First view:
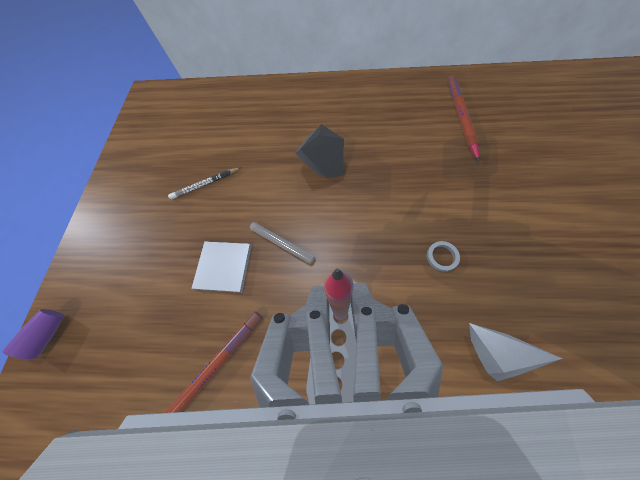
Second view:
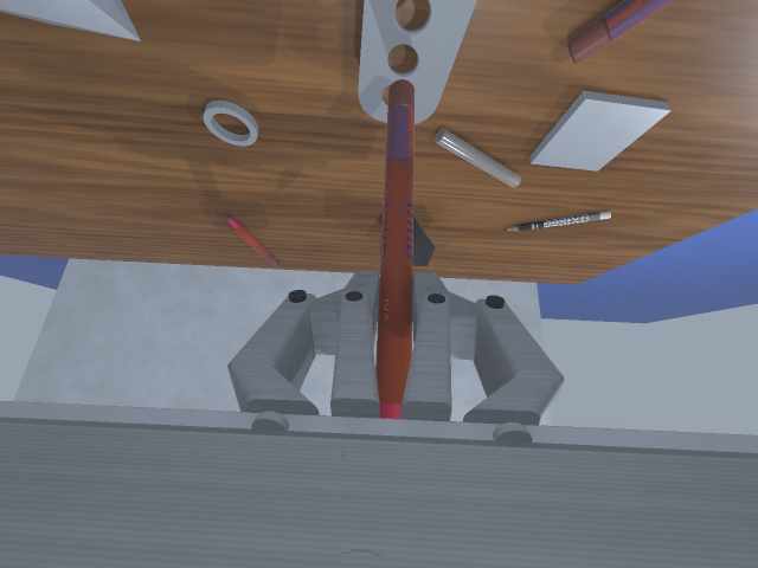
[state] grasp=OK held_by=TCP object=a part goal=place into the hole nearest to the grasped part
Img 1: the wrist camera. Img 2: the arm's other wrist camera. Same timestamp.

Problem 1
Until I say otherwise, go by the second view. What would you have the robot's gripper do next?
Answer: It's lined up and straight, so guide it straight in.
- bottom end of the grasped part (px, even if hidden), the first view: (340, 314)
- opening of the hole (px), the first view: (340, 315)
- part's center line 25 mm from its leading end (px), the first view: (340, 311)
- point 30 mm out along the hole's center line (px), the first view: (340, 312)
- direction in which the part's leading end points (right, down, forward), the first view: [0.06, 0.38, 0.92]
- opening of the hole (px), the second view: (402, 61)
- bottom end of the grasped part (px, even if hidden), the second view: (401, 90)
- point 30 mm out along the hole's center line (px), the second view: (401, 112)
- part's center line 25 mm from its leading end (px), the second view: (400, 136)
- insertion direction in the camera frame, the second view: [0.04, -0.95, 0.30]
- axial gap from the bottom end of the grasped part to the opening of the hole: 17 mm
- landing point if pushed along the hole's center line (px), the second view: (402, 62)
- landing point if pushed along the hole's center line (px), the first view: (340, 315)

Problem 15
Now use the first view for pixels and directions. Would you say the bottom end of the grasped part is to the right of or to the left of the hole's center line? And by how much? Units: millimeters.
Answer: 0 mm
